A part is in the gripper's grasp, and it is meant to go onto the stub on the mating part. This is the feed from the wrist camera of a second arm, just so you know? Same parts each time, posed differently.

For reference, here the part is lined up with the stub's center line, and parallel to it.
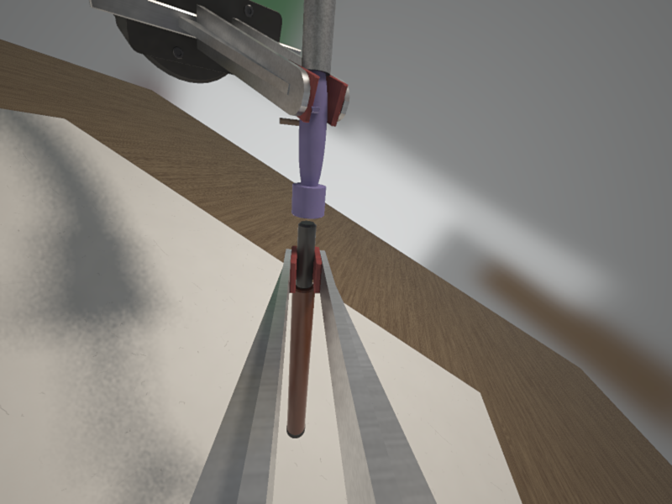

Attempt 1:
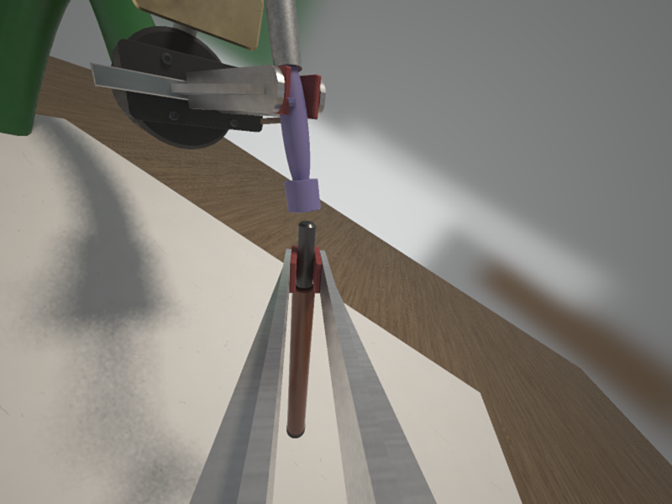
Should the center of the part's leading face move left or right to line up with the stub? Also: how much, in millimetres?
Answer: right, 1.3 mm
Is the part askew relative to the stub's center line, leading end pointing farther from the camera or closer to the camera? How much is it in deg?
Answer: closer, 6°
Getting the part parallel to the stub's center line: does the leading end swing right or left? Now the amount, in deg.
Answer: left, 10°
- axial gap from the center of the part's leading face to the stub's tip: 4.9 mm

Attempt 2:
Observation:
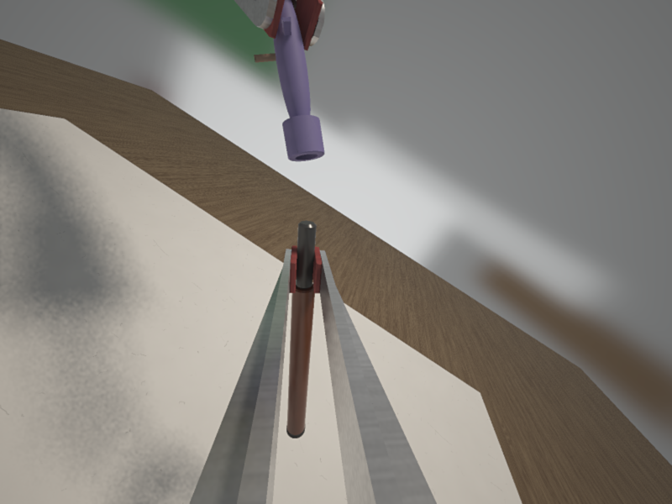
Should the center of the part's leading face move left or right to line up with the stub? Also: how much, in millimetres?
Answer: right, 1.5 mm
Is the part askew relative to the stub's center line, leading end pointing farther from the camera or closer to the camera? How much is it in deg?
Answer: closer, 16°
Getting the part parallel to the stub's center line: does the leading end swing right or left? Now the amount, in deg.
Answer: left, 13°
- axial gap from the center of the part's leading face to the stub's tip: 24.1 mm

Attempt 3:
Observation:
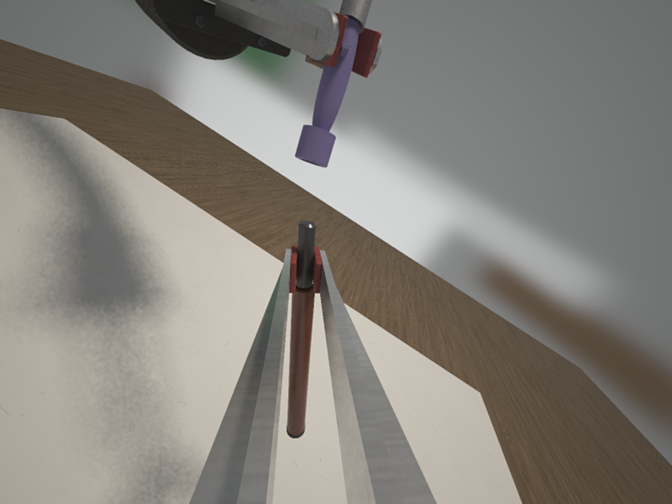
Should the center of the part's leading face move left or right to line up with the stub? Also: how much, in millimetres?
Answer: 0.0 mm
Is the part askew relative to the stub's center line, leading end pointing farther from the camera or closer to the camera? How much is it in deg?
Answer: closer, 10°
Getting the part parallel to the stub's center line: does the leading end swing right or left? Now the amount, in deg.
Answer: right, 13°
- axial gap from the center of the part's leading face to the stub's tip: 21.8 mm
